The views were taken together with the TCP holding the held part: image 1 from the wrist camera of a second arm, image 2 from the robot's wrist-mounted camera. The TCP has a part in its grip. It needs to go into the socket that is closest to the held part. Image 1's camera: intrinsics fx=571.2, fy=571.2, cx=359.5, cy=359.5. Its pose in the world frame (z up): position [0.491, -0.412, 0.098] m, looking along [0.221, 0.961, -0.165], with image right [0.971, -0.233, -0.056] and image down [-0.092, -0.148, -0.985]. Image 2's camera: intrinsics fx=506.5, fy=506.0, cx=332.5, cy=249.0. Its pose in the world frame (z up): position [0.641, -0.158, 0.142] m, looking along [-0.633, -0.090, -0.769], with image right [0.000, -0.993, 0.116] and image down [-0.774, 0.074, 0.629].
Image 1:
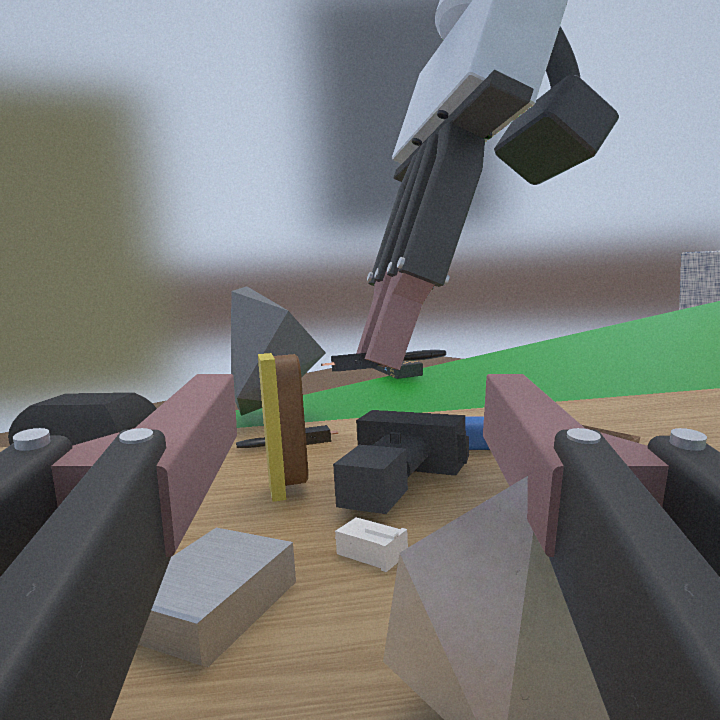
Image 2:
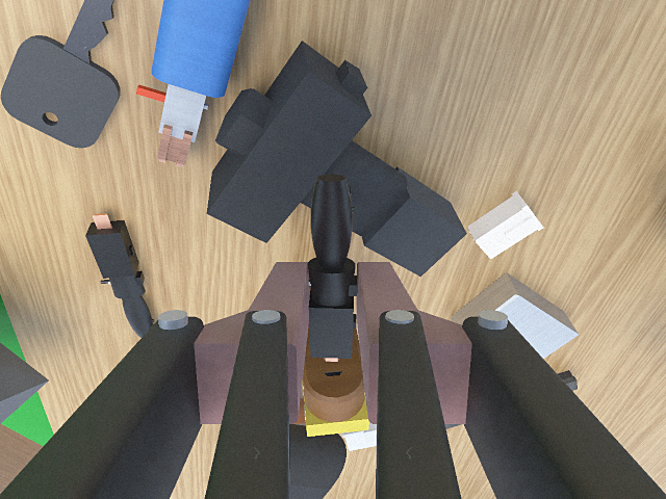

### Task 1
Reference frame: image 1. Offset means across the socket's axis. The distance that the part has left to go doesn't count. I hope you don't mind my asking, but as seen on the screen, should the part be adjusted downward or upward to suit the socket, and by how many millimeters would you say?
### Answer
Downward, 3.4 mm
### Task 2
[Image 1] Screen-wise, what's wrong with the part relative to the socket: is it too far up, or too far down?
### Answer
It's too far up on the screen.
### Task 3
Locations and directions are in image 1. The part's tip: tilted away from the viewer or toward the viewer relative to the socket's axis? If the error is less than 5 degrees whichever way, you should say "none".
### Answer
none
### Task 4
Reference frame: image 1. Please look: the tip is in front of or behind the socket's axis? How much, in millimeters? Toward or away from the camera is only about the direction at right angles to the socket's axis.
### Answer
Behind, 0.3 mm
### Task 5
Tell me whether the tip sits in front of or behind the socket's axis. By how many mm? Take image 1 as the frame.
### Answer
Behind, 0.3 mm
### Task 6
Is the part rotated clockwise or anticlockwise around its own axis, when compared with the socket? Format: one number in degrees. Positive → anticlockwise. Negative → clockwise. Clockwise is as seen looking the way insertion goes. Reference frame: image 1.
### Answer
-9
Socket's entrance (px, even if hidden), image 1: (298, 374)
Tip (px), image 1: (321, 364)
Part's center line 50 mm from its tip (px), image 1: (429, 354)
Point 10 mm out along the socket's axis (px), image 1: (321, 372)
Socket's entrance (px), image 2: (333, 373)
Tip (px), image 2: (331, 360)
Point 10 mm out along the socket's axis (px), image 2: (333, 351)
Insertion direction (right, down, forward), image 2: [0.00, 0.77, 0.63]
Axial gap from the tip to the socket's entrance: 10.5 mm
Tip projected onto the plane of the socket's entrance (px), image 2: (331, 383)
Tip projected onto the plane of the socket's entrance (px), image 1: (298, 366)
